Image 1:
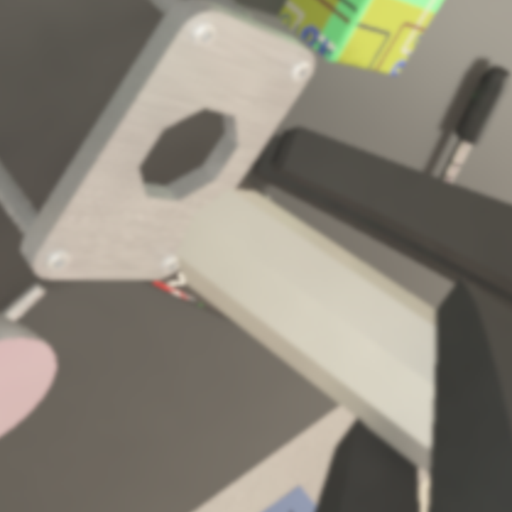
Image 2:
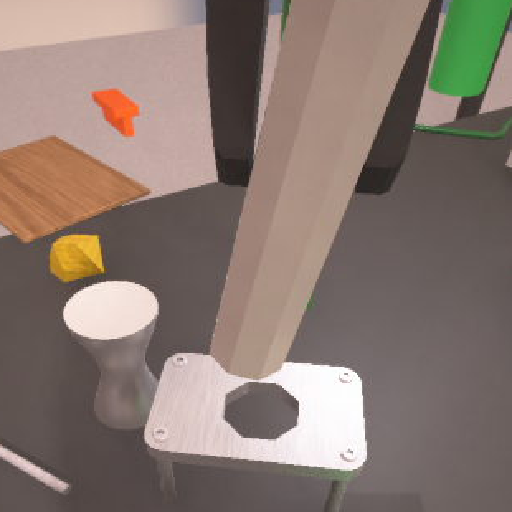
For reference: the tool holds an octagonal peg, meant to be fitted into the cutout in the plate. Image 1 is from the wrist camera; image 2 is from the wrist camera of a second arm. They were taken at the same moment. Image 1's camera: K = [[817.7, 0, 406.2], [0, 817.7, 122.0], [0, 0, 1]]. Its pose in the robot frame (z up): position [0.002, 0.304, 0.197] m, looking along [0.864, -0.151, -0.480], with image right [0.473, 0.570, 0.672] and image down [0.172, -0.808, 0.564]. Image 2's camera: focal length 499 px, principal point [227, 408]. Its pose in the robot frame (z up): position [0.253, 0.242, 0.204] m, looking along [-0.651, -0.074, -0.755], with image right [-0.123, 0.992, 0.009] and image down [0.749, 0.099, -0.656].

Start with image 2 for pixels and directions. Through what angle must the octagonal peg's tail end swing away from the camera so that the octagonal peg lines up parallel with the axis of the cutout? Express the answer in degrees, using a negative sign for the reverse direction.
1

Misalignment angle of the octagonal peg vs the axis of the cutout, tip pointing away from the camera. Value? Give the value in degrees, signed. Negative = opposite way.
1

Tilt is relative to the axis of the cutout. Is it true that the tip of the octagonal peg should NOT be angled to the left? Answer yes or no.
yes

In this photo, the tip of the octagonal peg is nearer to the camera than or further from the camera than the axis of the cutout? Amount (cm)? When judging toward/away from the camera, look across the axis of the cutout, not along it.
0.37 cm further

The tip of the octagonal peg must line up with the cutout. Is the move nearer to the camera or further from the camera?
nearer
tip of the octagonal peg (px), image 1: [221, 236]
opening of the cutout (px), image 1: [191, 155]
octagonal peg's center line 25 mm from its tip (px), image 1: [303, 295]
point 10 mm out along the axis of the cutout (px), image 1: [215, 181]
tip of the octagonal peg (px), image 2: [246, 351]
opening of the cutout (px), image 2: [261, 409]
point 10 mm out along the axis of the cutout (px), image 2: [262, 388]
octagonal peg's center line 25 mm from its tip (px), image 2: [267, 285]
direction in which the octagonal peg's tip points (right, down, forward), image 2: [-0.19, 0.62, 0.76]
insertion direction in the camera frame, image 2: [-0.01, 0.66, 0.76]
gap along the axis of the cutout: 2.22 cm
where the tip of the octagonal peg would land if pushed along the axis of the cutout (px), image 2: [244, 399]
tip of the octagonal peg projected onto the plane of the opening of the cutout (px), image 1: [166, 175]
